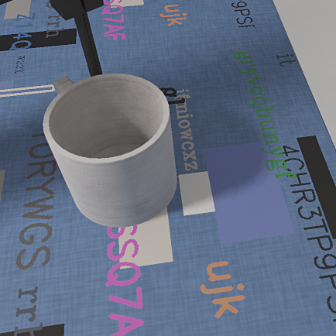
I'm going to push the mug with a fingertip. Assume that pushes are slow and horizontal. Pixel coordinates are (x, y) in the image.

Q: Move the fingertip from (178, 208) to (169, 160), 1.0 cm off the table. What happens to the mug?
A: It slides, and turns counterclockwise by about 30° (seen from above).
